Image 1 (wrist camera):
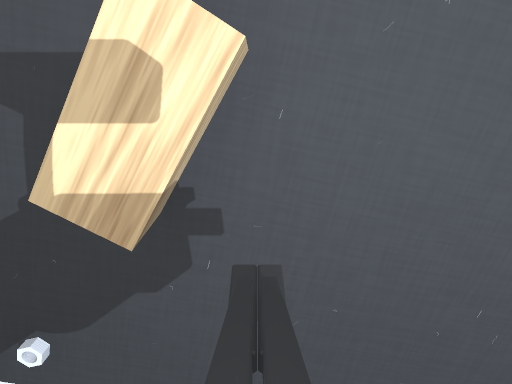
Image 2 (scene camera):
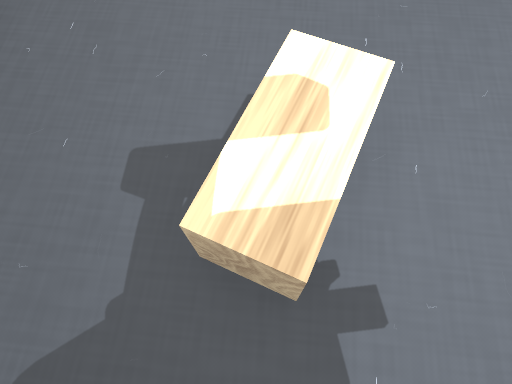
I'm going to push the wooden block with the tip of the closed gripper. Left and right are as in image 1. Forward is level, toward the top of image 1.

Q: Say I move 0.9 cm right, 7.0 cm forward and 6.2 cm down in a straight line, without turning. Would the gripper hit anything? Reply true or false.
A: false
